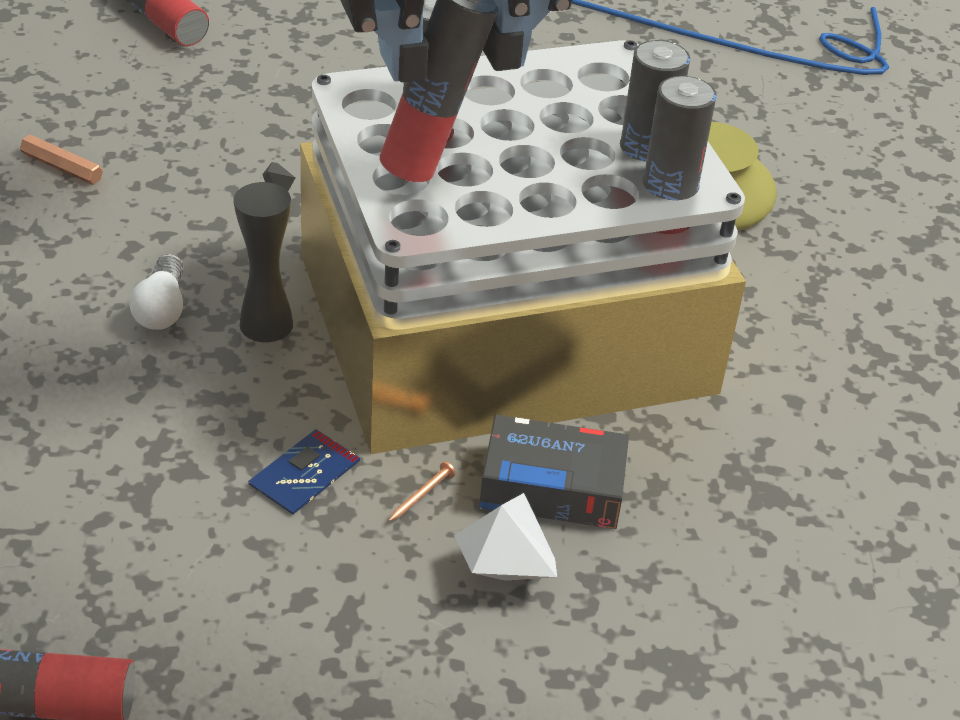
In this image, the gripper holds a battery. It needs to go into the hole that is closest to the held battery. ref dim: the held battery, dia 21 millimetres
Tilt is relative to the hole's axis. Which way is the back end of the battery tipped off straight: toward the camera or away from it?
The back end is tipped away from the camera.

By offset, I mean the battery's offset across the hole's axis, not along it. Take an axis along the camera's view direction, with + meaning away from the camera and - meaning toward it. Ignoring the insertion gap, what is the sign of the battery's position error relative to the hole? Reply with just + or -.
-

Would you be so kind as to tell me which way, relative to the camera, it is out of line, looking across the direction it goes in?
Toward the camera

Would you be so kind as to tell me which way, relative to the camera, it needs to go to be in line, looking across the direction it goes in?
Away from the camera

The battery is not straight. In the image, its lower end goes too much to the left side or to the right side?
left

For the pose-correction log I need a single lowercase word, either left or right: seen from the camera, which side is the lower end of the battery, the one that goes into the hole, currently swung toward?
left

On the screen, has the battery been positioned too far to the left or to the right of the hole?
It has been positioned too far to the right.
